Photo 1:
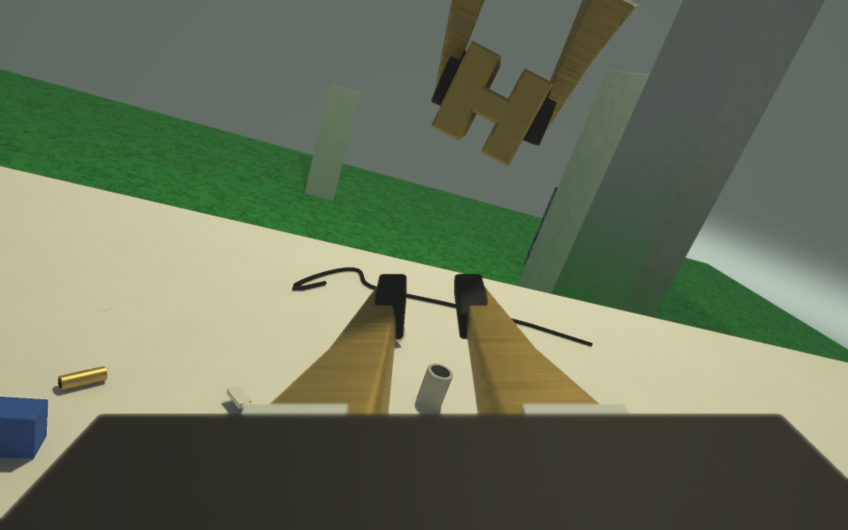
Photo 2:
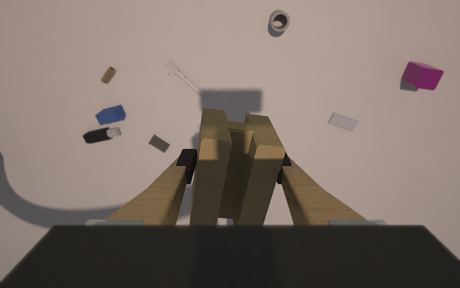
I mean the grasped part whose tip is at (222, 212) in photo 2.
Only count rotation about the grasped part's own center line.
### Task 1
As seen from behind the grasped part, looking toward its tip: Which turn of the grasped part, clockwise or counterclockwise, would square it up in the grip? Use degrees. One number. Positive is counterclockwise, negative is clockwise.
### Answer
-4

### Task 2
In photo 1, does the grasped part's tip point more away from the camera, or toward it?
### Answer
toward
